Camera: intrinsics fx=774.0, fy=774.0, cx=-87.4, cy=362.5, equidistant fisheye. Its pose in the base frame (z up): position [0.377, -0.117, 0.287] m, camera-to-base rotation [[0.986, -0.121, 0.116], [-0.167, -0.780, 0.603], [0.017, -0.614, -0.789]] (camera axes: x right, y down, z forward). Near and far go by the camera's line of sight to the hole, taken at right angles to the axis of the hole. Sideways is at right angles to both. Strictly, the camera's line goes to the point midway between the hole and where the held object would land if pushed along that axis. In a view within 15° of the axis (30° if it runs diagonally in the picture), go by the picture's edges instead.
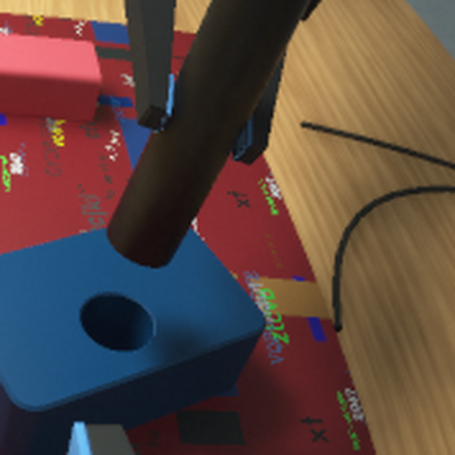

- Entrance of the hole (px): (118, 320)
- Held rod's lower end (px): (139, 242)
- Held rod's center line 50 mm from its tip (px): (191, 140)
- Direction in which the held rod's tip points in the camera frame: [-0.20, 0.63, 0.75]
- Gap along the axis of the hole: 42 mm
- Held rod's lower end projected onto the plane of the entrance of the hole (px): (117, 312)
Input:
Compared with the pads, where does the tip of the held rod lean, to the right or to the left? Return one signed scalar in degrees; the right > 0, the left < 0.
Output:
0
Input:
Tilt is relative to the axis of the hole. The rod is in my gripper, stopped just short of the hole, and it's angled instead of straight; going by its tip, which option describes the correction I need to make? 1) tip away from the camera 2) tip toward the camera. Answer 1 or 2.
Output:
1
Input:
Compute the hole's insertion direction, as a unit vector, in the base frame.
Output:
[0.00, 0.00, -1.00]
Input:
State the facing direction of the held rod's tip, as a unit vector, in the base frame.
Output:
[-0.19, -0.01, -0.98]
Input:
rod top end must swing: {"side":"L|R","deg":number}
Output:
{"side":"L","deg":9}
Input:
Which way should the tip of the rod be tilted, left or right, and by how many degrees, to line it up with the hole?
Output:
Right, 9 degrees
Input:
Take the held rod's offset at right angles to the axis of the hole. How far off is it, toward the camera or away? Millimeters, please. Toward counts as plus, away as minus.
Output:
-5 mm
